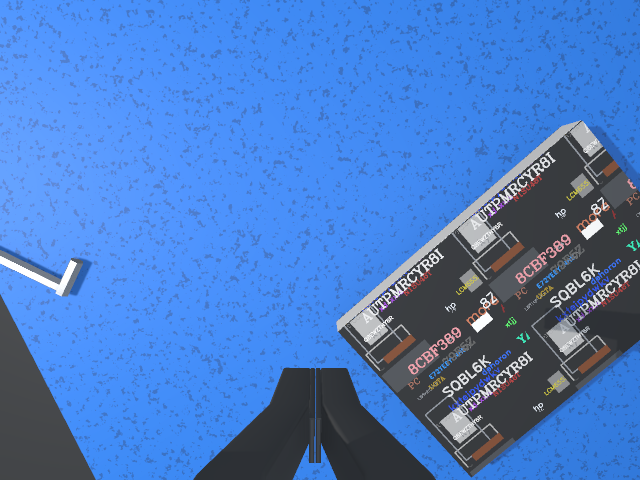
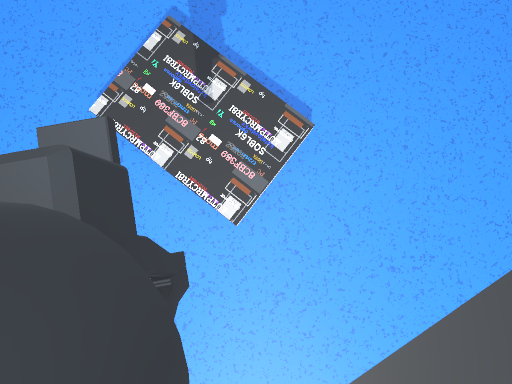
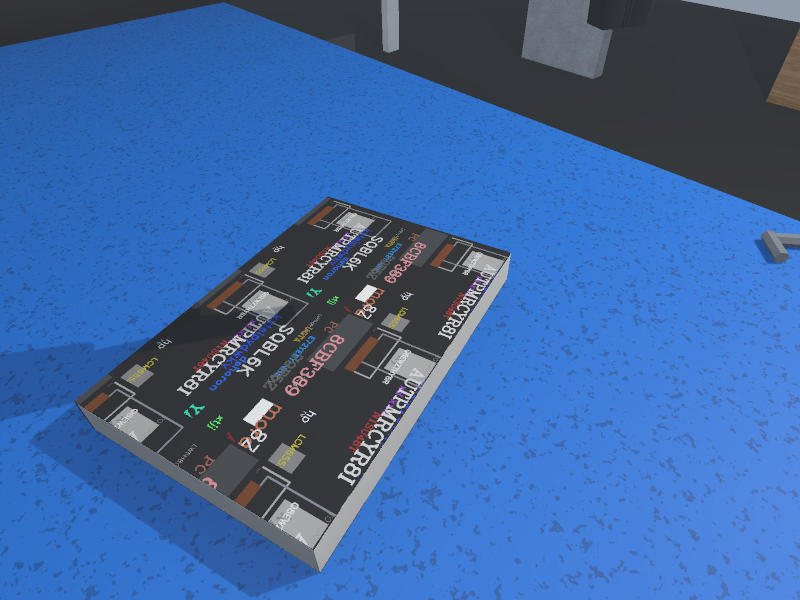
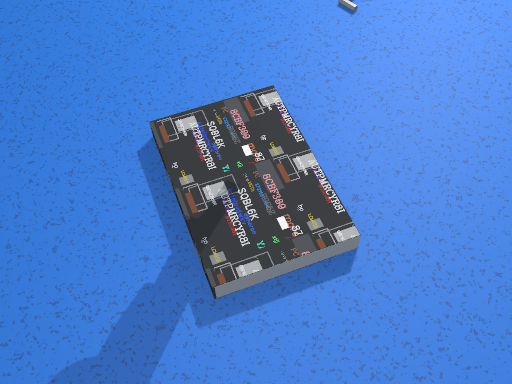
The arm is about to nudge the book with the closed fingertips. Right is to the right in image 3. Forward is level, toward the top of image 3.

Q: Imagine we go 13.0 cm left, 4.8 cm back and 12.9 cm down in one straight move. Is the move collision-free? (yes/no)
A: yes
